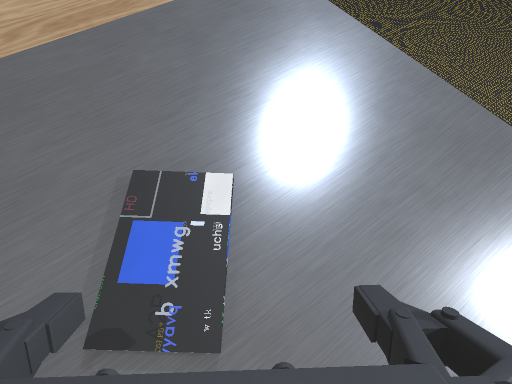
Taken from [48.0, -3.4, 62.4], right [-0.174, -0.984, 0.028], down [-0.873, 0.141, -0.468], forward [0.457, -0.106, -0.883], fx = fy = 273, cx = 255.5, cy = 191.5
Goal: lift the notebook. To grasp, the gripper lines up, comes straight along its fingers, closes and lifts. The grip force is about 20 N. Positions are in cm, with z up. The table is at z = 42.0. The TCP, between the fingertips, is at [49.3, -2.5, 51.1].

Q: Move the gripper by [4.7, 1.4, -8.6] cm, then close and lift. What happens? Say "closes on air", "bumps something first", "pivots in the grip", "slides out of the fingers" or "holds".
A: bumps something first

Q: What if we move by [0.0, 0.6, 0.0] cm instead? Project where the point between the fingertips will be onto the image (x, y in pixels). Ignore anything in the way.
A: [206, 304]

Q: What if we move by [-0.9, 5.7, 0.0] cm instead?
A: [60, 359]

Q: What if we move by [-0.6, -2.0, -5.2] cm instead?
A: [266, 317]

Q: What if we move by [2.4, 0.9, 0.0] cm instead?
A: [193, 245]

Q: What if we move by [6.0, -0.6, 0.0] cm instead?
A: [219, 168]

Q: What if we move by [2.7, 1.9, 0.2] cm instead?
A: [166, 241]

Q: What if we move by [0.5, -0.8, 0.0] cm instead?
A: [239, 285]

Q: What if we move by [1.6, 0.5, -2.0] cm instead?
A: [209, 273]
